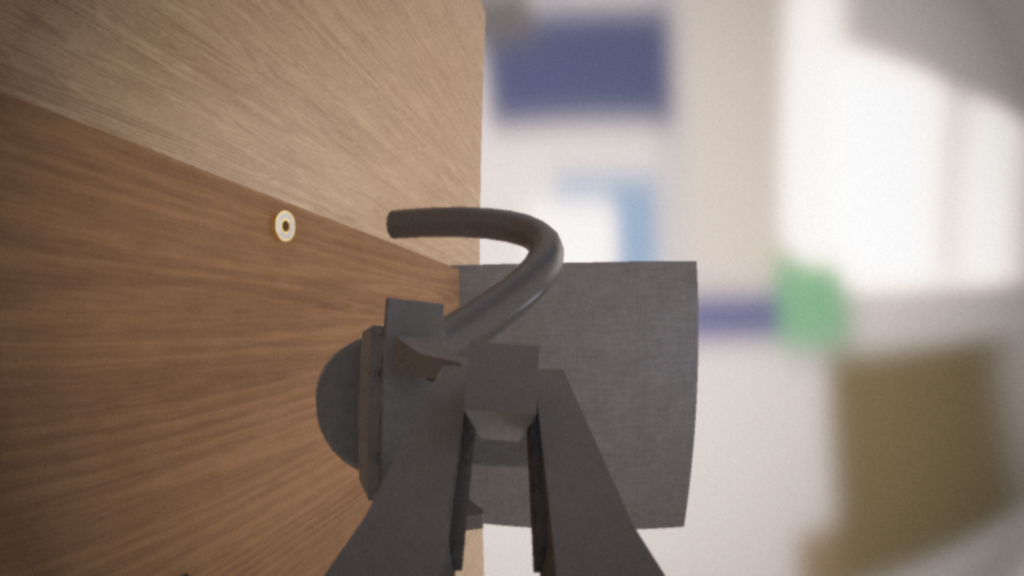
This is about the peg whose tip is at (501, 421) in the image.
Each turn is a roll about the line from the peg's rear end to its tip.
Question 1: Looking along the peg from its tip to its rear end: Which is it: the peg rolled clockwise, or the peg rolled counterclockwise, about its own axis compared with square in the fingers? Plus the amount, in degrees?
Counterclockwise, 2°
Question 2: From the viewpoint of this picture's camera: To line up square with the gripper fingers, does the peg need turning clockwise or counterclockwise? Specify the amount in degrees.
Counterclockwise, 2°
